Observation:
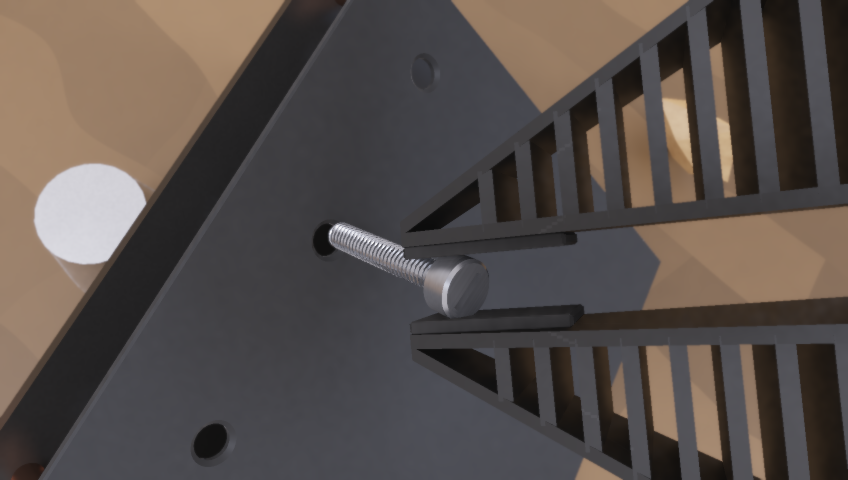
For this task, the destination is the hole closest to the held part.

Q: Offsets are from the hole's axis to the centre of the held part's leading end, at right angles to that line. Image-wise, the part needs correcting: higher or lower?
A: Lower
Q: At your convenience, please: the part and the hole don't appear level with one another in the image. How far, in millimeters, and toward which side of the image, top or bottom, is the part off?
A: Toward the top, 1.3 mm
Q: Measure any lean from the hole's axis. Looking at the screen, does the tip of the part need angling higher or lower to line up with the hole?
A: Lower
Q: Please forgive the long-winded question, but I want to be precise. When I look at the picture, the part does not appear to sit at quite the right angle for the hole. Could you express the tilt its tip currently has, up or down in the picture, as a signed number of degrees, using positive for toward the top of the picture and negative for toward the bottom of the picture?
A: +9°
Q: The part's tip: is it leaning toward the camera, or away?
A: toward
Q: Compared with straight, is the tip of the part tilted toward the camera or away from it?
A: The tip is tilted 2° toward the camera.
